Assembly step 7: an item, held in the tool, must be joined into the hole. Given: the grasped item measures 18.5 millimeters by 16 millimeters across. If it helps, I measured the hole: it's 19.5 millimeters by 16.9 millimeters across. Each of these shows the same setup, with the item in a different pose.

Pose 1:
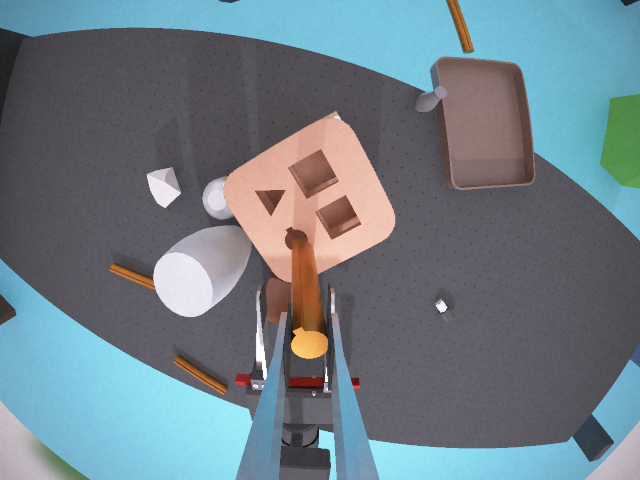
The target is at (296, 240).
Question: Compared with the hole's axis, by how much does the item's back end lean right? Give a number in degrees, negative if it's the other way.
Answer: 3.6
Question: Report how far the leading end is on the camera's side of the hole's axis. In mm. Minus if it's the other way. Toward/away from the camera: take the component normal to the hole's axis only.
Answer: -7.0
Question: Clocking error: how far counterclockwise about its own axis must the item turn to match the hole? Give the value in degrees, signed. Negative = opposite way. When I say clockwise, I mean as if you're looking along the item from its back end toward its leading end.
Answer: 0.0
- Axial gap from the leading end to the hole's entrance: 1.3 mm

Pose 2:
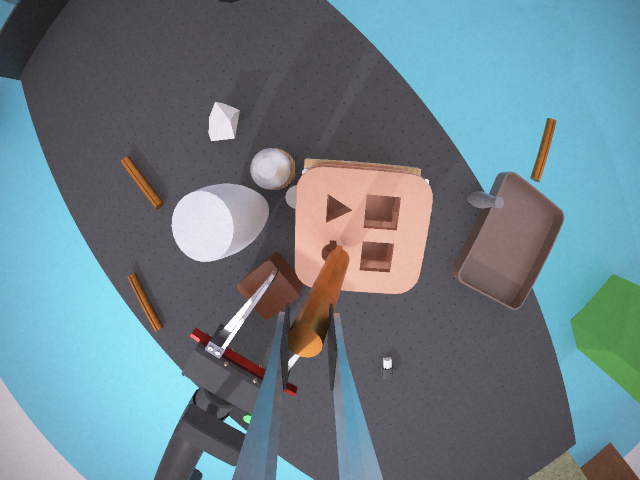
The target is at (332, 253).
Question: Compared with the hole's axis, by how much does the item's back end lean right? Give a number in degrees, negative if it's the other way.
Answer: -7.3
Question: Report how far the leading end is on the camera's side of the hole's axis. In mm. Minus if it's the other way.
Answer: 1.0
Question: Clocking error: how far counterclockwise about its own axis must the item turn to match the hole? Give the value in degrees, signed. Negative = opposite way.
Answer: -0.3
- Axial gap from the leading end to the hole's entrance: 11.3 mm

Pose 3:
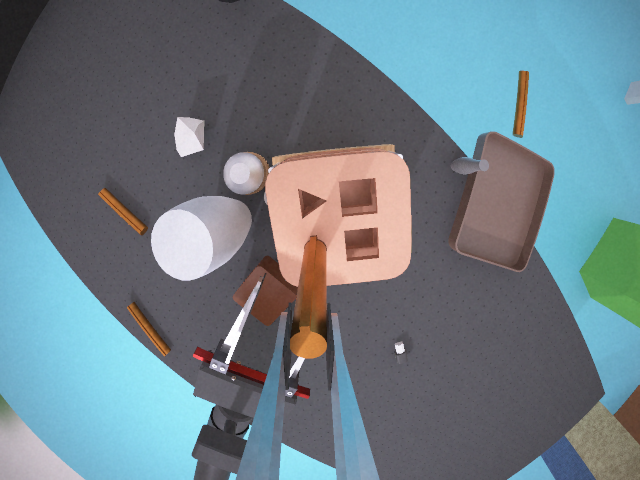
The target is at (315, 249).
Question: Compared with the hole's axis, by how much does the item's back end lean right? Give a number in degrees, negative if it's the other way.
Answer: 0.0
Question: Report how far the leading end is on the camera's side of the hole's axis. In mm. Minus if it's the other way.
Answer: 0.3
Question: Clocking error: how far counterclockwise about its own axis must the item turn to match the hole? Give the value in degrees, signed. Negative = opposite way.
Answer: 0.0
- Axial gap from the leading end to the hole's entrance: 2.0 mm

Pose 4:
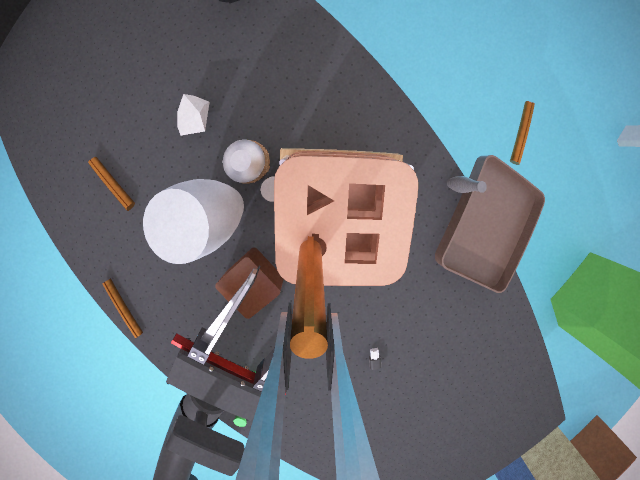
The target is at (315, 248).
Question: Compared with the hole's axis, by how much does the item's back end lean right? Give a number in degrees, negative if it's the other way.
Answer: 0.0
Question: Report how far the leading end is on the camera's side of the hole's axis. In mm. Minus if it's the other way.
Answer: -1.2
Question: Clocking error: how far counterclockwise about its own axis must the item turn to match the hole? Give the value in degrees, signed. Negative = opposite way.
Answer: 0.0
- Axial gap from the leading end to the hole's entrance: 0.7 mm

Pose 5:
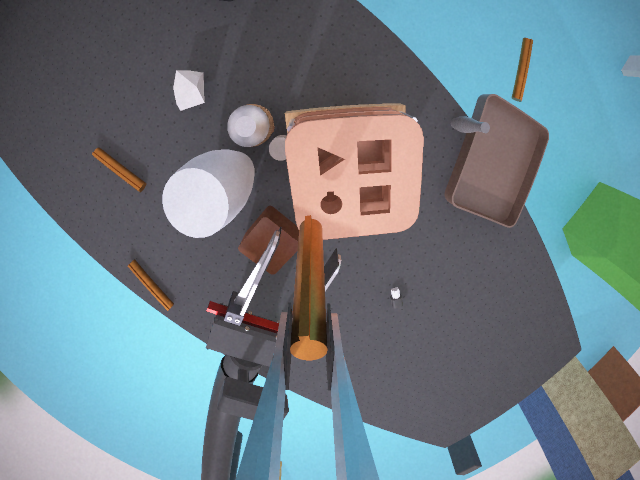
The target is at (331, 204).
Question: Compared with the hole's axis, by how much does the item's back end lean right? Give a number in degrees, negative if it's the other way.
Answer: -1.5
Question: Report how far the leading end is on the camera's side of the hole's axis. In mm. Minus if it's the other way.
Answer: -4.1
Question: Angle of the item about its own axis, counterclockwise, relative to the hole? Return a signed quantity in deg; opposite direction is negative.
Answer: 4.2
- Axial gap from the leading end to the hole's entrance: 25.9 mm

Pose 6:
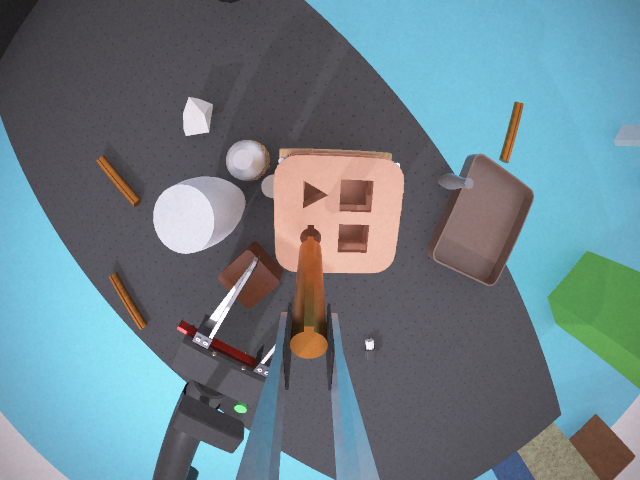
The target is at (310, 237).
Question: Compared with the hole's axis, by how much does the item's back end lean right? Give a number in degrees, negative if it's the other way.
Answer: 0.0
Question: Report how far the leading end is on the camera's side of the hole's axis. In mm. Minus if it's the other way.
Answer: 0.0
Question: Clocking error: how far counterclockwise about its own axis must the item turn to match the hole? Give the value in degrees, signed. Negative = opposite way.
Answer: 0.0
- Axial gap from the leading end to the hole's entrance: 23.6 mm
